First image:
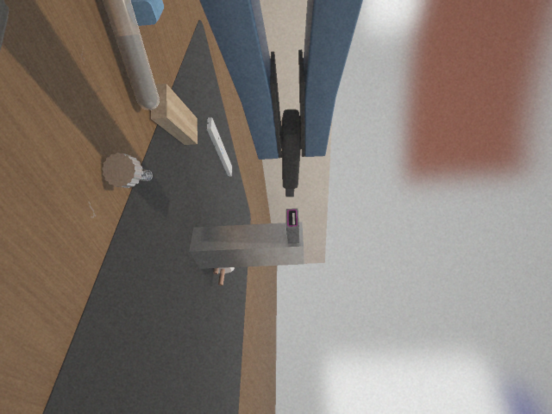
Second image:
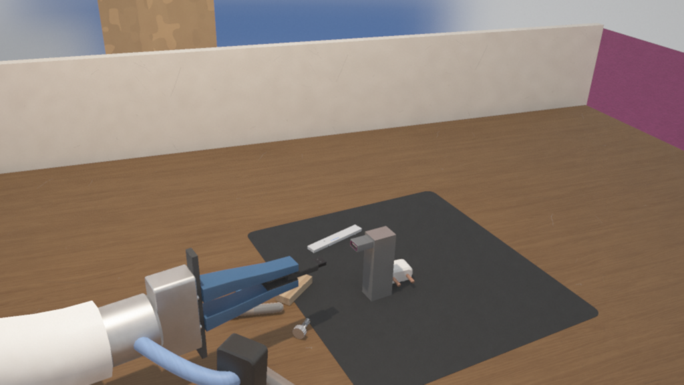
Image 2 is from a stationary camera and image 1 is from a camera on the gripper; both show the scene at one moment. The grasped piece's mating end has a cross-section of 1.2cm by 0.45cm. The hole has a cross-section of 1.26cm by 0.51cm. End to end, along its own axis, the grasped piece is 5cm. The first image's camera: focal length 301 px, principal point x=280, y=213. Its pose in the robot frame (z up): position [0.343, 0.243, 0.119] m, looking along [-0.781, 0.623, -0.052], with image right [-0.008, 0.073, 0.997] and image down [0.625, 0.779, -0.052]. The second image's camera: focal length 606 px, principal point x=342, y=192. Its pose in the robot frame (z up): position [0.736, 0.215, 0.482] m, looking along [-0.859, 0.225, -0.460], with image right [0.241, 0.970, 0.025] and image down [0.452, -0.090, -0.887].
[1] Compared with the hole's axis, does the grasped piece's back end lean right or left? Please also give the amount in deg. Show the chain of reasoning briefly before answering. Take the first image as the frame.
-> Tip at x=289, y=187
30 mm back along its center line: x=290, y=153
If it were straight, that would be at x=286, y=145
The difference has a component of 3.5 px right
At about 2.16 px/mm, that's 3.5 / 2.16 = 1.6 mm
Its back end leans asin(1.6 / 30) = 3° that way, so its tip points left
So: 3° right
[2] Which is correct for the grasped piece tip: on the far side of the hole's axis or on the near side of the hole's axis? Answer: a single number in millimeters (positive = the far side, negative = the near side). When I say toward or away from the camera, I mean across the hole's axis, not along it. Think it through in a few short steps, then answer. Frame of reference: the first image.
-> The first image: tip at x=289, y=187, hole at x=292, y=217
The second image: tip at x=323, y=260, hole at x=353, y=245
Let g be the gap along the axis, d the offset away from the first image's camera, and s the offset to the right in the first image
s ≈ -0.2 mm
In the first image it looks 16.5 mm out along the axis: 0.58 g + 0.81 d = 16.5
In the second image it looks 35.9 mm out along the axis: 0.9 g + 0.36 d - 0.25 s = 35.9
Solving: g = 44.4 mm, d = -11.4 mm
So: -11.4
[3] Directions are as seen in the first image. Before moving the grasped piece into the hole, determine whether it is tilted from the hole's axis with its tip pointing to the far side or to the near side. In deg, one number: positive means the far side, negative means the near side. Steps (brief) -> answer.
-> If it were straight, the grasped piece would be seen about 41° from end-on
It's seen about 32° from end-on
Its back end leans 41 - 32 = 9° to the near side, so its tip points to the far side
So: 9
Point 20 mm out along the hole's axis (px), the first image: x=290, y=199
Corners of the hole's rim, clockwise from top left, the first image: x=288, y=210, x=295, y=210, x=296, y=225, x=288, y=225
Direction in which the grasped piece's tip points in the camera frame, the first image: [0.01, 0.45, 0.89]
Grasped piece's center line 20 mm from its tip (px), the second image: x=308, y=266
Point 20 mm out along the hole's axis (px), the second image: x=337, y=250
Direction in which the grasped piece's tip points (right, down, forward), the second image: [0.78, -0.22, 0.58]
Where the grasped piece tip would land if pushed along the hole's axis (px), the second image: x=358, y=250
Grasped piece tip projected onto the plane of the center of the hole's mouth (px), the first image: x=292, y=231
